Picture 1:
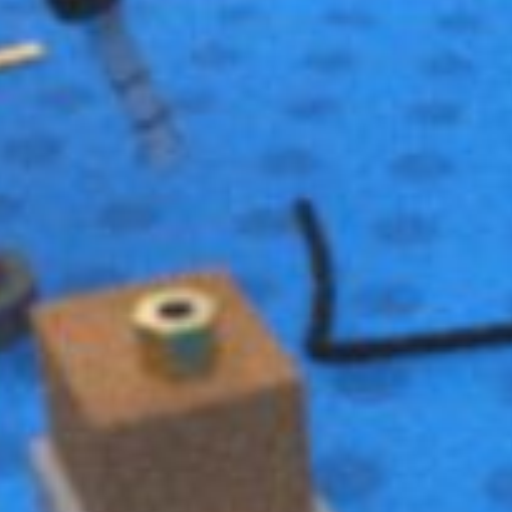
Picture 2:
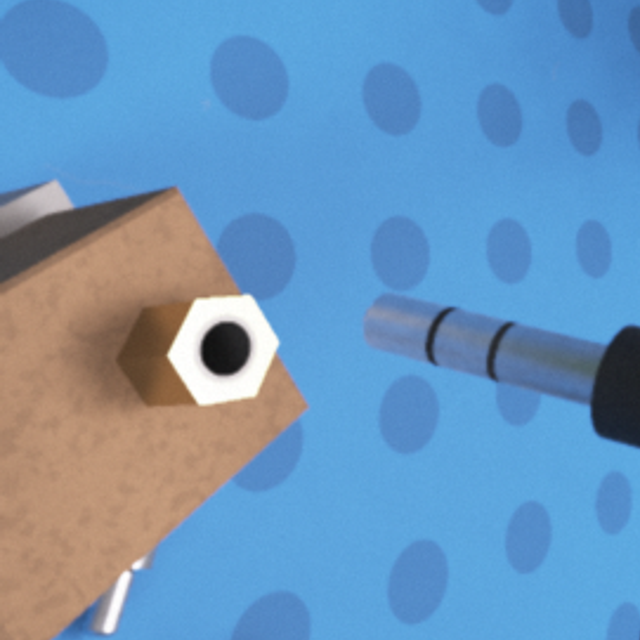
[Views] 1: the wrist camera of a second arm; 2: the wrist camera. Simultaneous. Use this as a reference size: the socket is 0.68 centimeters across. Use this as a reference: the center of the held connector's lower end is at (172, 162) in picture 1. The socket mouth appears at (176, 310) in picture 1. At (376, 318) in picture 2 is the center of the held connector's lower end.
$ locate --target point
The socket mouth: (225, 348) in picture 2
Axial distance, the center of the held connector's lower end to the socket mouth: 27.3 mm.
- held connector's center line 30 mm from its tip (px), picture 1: (90, 2)
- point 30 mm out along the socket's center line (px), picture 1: (159, 148)
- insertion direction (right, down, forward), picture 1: [-0.01, 0.82, 0.57]
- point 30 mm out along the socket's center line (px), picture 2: (399, 332)
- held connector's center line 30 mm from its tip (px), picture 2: (619, 381)
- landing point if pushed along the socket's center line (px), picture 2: (220, 334)
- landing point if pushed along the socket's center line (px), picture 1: (187, 309)

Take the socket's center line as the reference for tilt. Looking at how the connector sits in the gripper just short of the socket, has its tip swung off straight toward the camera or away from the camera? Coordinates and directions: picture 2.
Its tip has swung 10° toward the camera.

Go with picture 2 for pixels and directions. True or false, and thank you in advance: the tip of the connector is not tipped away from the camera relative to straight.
True

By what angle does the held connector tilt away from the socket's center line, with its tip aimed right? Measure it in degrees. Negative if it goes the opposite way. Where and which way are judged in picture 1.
19

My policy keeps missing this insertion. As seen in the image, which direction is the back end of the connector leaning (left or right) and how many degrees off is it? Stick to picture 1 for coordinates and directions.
Left, 19 degrees
